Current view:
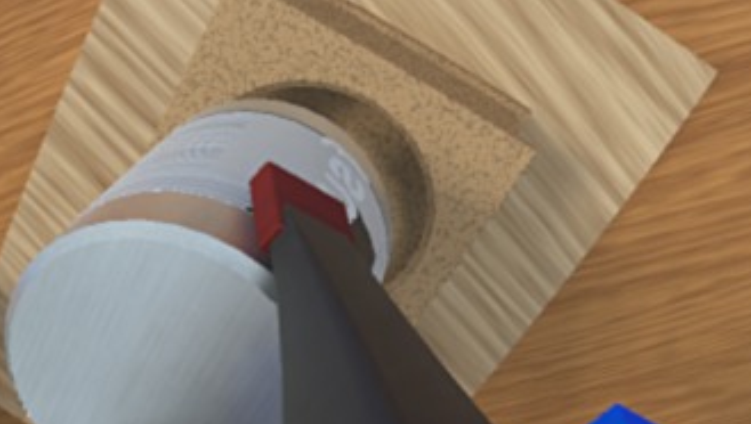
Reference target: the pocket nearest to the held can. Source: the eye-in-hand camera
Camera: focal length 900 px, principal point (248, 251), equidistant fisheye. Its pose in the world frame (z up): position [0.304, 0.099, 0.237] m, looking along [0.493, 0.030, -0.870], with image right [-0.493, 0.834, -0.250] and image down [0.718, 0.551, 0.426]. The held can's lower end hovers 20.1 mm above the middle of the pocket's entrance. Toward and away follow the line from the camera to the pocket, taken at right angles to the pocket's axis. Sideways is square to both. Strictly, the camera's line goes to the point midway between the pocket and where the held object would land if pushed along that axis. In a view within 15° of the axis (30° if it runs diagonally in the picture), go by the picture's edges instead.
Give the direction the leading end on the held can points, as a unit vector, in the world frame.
[-0.01, 0.02, -1.00]
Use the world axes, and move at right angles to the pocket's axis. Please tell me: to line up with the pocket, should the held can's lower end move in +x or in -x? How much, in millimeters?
0.6 mm +x
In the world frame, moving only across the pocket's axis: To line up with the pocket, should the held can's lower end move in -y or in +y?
+y
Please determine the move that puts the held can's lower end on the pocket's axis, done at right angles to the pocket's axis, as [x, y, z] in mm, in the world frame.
[0.6, 6.7, 0.0]
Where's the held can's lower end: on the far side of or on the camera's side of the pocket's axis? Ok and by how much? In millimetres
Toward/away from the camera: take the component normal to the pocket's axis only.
1.2 mm to the camera's side
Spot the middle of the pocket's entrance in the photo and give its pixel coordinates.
(307, 204)
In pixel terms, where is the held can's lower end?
(266, 219)
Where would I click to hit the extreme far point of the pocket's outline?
(257, 292)
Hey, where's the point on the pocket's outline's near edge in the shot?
(362, 104)
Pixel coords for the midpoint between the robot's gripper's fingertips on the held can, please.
(189, 312)
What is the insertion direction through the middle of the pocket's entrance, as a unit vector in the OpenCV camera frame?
[0.25, -0.43, 0.87]
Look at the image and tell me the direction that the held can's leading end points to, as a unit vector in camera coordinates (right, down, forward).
[0.27, -0.42, 0.87]
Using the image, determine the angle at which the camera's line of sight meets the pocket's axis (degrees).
25
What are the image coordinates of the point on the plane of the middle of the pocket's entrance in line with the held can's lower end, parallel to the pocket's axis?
(285, 187)
